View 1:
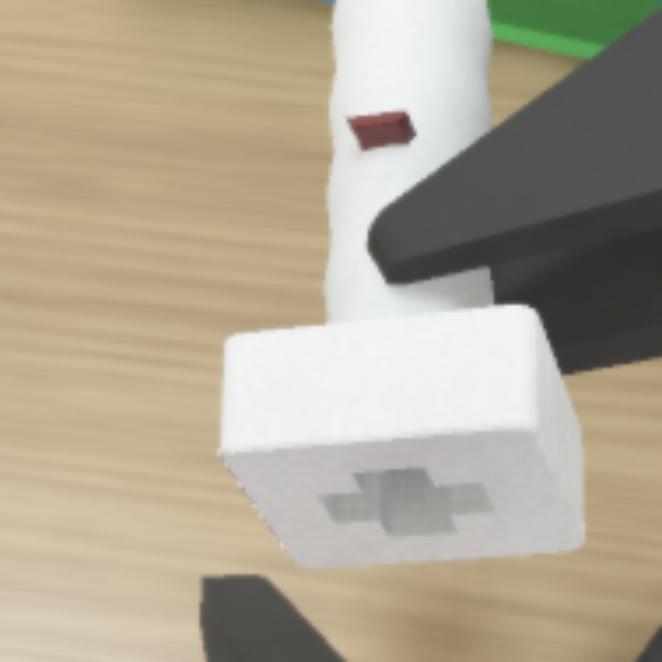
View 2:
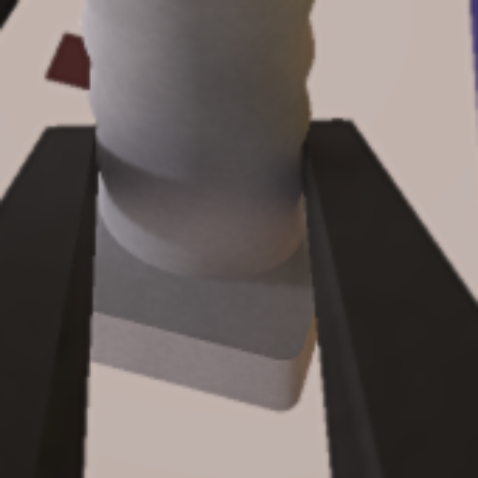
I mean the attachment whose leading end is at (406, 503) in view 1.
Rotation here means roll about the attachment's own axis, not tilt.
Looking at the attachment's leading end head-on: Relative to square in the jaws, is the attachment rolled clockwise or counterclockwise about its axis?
Counterclockwise
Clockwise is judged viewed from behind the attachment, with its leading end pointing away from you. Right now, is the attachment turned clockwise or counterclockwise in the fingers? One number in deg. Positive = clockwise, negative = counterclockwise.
18.1
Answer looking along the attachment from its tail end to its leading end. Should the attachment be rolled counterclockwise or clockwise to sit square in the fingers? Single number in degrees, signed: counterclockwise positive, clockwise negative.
18.1
